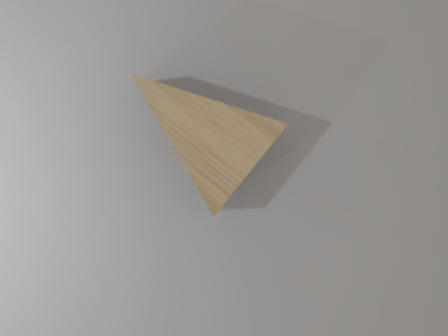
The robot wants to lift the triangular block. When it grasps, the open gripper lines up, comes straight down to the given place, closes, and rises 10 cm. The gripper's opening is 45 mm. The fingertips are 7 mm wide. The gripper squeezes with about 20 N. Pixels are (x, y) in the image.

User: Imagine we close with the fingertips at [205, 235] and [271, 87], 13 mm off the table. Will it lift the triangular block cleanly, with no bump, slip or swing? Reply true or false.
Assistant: true
